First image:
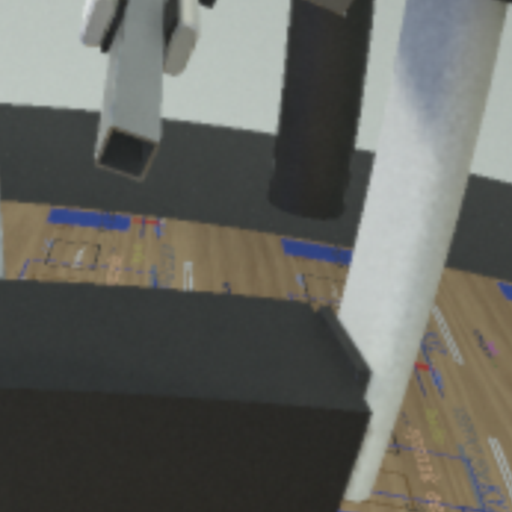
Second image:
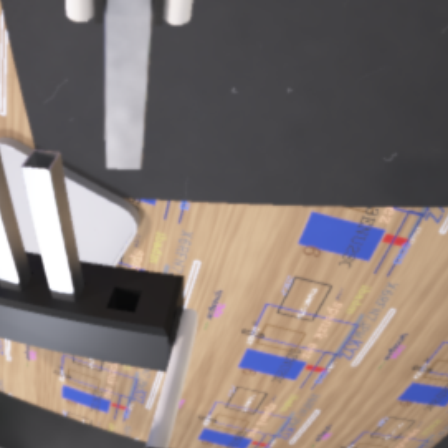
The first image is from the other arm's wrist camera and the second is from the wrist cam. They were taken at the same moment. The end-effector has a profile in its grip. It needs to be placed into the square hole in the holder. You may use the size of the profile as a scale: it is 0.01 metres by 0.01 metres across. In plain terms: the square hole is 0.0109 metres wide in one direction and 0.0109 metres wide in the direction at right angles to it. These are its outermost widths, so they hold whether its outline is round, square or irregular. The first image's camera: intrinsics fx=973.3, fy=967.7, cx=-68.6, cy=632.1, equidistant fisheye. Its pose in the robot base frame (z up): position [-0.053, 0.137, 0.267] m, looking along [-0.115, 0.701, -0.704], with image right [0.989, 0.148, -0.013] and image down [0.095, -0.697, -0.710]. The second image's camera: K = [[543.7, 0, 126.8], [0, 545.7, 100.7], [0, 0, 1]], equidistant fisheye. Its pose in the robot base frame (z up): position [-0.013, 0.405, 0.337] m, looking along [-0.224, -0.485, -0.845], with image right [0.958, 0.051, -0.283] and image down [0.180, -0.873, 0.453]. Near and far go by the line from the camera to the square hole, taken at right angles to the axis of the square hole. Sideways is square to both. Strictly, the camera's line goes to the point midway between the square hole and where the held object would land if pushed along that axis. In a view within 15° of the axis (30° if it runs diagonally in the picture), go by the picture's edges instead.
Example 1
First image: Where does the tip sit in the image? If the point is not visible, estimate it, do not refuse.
(126, 153)

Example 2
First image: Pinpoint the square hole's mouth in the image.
(143, 366)

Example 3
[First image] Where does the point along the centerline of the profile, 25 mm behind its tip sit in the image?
(132, 93)

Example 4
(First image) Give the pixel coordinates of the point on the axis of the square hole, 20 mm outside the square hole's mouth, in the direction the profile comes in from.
(123, 295)

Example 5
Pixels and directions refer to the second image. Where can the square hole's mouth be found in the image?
(124, 299)

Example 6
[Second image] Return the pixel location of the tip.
(124, 154)

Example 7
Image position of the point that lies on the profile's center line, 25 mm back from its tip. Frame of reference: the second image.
(126, 90)

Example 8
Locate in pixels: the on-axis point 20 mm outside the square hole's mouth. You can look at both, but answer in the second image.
(119, 262)

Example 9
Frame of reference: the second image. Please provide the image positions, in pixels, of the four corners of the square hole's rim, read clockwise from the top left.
(114, 286), (142, 290), (134, 312), (106, 308)

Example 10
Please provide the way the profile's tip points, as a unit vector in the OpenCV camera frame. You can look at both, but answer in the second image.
[-0.02, 0.71, 0.71]

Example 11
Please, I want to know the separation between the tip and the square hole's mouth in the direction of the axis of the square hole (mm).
70.4 mm

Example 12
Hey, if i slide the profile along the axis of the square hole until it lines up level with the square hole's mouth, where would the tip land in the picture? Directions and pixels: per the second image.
(139, 313)

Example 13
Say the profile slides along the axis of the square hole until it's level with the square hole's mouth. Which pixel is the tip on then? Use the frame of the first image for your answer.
(202, 334)

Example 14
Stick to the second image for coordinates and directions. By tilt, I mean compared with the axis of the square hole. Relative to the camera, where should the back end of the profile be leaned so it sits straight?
Away from the camera

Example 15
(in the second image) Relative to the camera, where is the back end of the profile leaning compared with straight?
Toward the camera

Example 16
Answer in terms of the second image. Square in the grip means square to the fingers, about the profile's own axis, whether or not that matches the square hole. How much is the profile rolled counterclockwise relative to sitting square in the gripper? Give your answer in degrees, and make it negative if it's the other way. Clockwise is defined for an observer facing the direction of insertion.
0

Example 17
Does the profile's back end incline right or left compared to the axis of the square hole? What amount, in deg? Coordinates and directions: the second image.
right, 4 degrees

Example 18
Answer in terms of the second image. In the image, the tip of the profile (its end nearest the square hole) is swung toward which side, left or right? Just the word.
left

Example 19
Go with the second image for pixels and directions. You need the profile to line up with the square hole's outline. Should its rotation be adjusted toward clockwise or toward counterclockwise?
It should be adjusted toward clockwise.

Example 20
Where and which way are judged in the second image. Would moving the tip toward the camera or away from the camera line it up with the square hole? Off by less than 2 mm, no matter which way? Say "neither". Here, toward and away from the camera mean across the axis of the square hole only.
away

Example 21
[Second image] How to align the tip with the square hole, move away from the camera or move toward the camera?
away

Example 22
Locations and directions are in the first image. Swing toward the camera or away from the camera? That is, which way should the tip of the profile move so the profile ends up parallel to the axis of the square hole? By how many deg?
toward, 9 degrees
